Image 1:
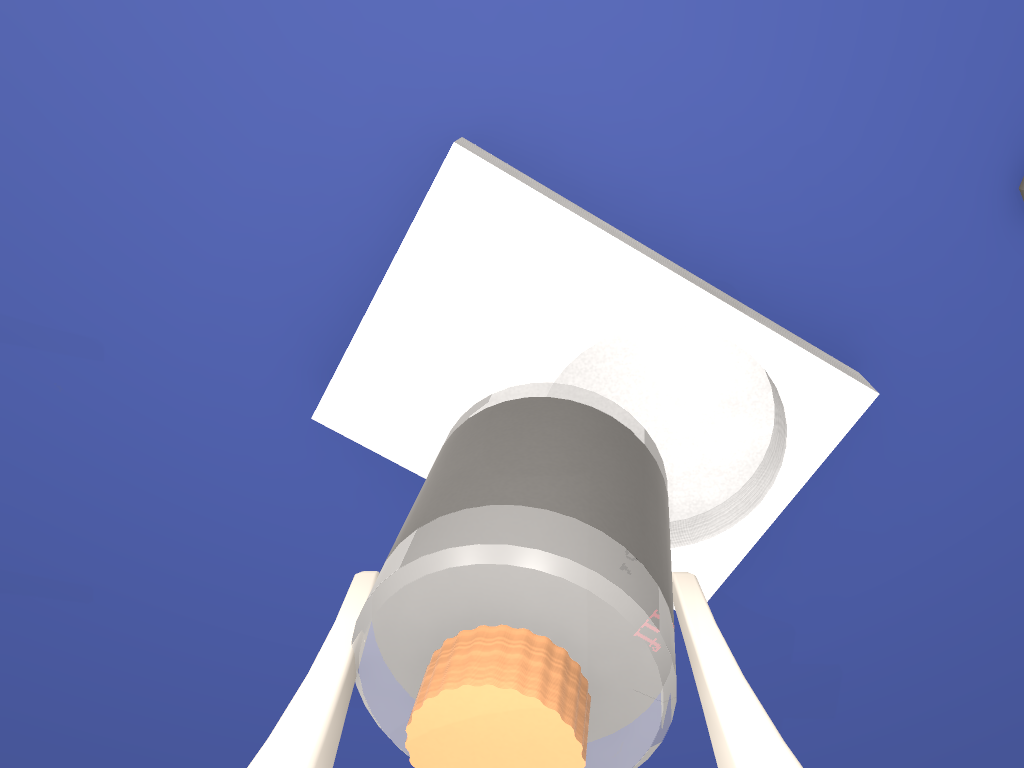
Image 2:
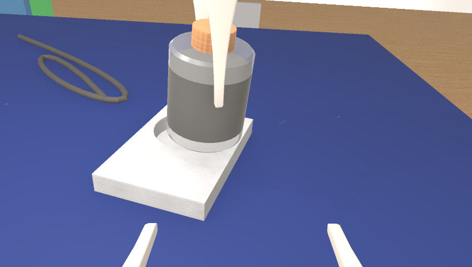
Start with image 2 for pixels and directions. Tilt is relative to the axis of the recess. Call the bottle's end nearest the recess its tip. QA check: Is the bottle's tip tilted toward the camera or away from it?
The tip is tilted 4.6° away from the camera.

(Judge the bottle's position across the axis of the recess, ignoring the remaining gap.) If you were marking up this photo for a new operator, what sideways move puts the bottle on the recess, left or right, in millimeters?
Left, 8 mm

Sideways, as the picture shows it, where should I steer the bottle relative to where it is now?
Further left

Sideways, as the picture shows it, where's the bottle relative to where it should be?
Too far right

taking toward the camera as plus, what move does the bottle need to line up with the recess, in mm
-25 mm

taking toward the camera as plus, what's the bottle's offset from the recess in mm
+25 mm

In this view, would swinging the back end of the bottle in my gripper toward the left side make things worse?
No

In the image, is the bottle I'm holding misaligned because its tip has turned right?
No

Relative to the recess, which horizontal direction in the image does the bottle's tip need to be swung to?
Right
